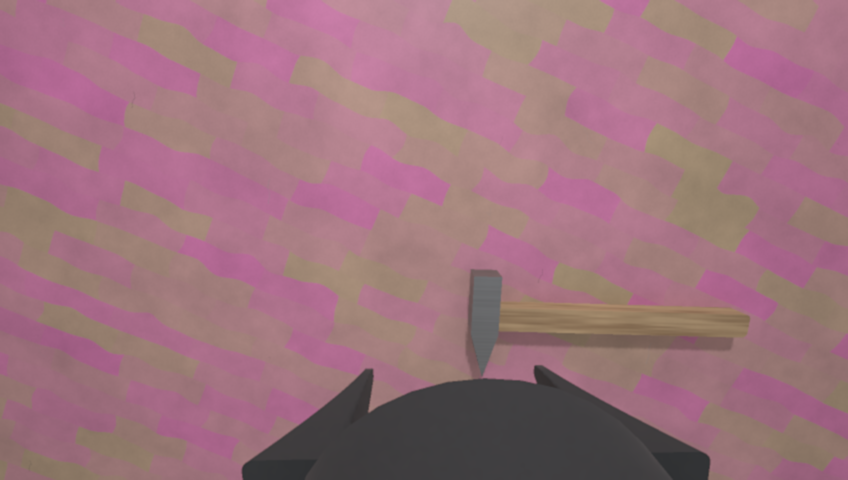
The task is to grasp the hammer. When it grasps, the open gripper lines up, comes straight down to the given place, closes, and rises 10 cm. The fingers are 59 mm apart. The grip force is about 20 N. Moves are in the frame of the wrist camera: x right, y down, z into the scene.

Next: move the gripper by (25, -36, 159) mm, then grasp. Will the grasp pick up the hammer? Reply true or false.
false
